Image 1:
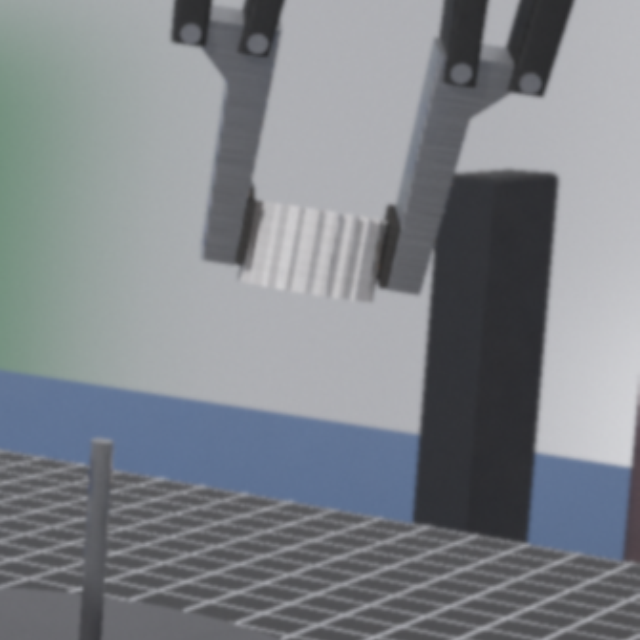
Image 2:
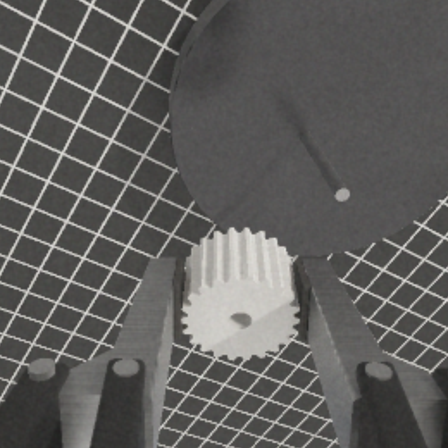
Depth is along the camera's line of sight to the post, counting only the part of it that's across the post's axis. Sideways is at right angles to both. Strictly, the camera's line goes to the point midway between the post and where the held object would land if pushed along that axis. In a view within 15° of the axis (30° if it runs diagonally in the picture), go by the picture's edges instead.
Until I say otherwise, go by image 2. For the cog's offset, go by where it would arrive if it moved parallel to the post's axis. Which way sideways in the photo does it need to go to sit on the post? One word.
right

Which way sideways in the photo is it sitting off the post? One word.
left

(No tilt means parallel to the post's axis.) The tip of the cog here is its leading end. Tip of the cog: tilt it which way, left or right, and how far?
7° to the left

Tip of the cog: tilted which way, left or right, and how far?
7° to the right
